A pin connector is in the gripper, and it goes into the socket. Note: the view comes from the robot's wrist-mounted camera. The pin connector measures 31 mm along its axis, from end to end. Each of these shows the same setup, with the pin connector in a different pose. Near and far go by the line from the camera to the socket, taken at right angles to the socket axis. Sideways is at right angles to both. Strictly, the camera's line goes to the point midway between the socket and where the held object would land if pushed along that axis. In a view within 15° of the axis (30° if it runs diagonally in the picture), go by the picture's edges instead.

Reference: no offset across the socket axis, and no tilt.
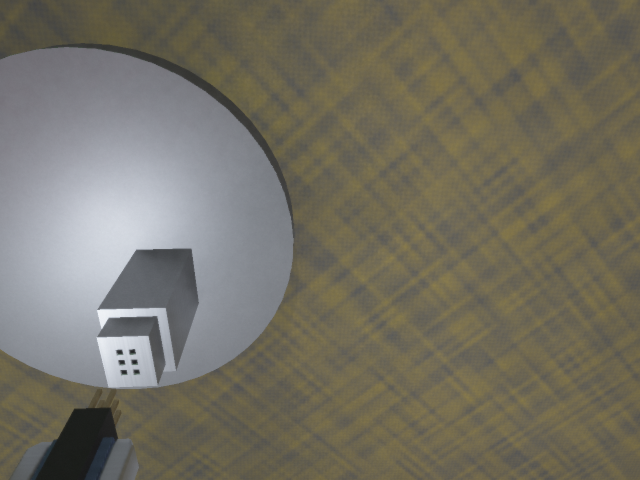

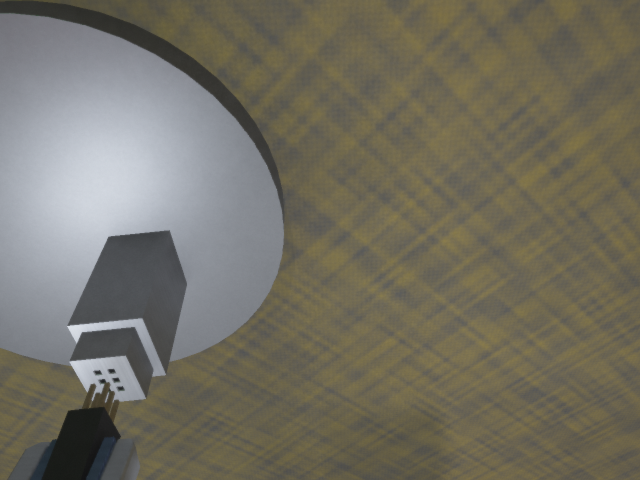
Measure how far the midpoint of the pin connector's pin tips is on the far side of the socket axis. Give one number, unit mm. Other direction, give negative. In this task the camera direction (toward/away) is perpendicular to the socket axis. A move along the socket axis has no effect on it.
0.0
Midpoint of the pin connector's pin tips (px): [105, 393]
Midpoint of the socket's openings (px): [109, 380]
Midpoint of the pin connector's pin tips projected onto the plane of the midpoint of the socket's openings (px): [109, 381]
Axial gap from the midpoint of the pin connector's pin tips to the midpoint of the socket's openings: 2.7 mm

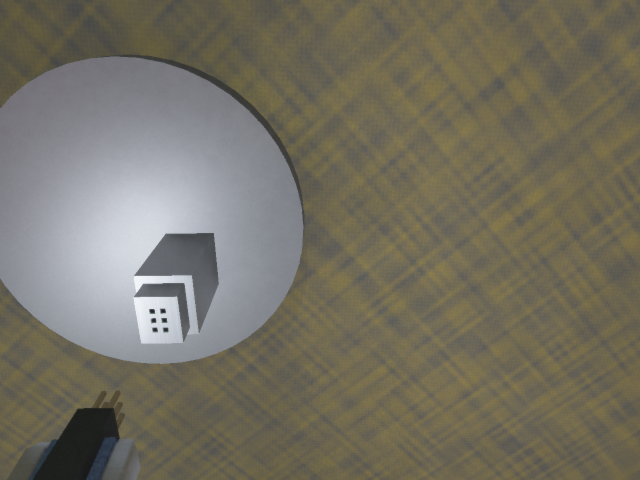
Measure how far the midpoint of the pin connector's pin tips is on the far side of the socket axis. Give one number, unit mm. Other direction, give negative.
-0.1
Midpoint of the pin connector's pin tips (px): [113, 403]
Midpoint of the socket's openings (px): [158, 320]
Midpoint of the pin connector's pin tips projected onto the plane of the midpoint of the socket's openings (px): [159, 320]
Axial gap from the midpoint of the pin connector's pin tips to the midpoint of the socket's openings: 29.4 mm

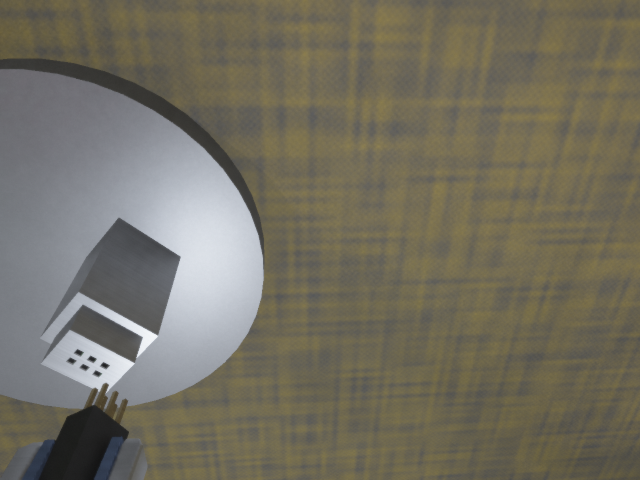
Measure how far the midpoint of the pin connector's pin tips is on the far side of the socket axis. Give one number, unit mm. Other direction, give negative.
3.7
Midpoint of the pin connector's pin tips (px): [110, 394]
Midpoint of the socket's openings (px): [88, 363]
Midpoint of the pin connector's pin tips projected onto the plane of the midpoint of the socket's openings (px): [113, 385]
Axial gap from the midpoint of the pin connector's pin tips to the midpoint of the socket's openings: 2.3 mm

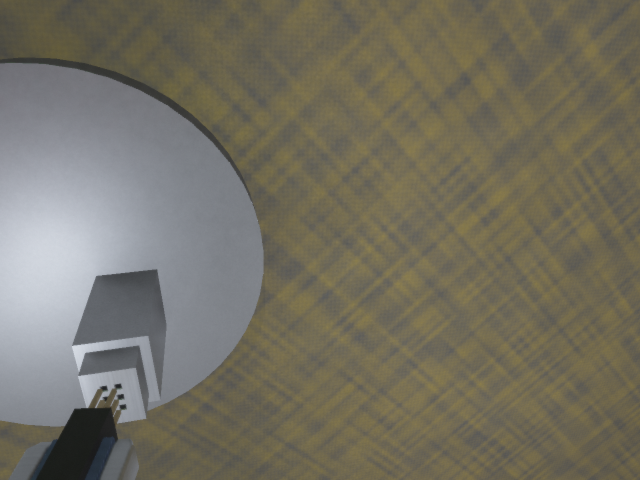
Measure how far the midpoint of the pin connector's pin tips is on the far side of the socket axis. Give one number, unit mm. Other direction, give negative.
-1.9
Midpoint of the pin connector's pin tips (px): [109, 401]
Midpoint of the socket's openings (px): [113, 398]
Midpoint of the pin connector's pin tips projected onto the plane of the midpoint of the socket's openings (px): [112, 390]
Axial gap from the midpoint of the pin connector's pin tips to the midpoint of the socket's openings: 3.0 mm

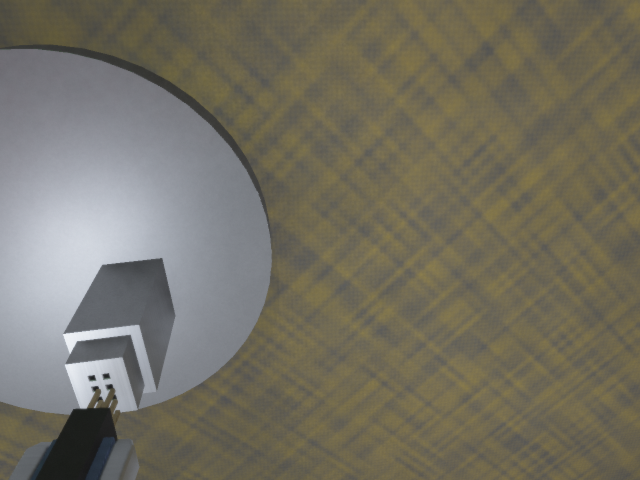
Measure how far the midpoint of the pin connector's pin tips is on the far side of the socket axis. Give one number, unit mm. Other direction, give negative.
0.8
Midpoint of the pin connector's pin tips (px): [108, 401]
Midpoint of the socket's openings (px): [102, 388]
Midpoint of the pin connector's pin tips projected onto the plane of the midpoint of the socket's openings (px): [111, 393]
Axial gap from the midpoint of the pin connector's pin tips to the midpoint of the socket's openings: 2.0 mm

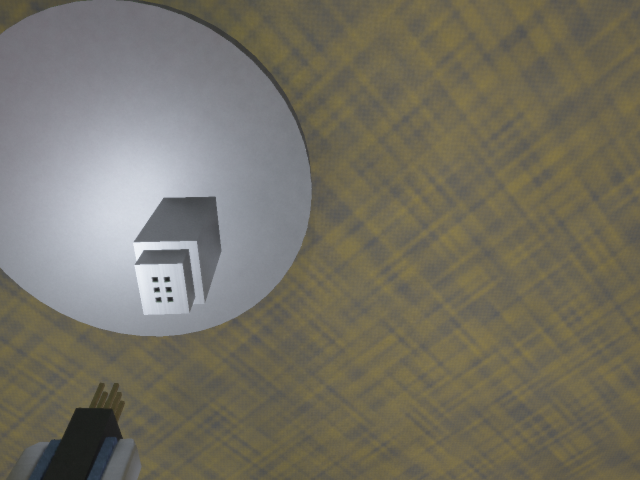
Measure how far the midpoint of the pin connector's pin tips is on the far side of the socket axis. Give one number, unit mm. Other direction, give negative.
8.2
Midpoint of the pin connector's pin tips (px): [112, 393]
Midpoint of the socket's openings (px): [162, 289]
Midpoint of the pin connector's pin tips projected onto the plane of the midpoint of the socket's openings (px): [148, 317]
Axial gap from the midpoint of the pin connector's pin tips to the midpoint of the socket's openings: 24.5 mm

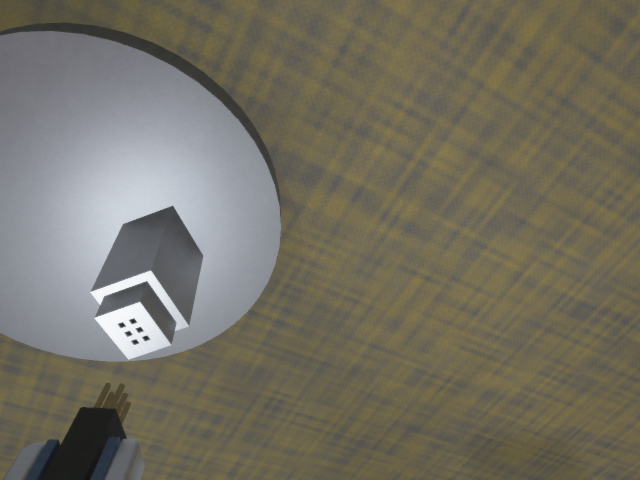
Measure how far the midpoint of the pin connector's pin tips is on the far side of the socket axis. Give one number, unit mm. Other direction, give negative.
0.9
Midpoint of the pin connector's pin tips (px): [118, 393]
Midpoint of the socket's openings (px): [134, 331]
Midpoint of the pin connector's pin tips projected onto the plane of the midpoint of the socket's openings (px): [137, 336]
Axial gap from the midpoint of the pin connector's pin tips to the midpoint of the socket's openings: 15.3 mm
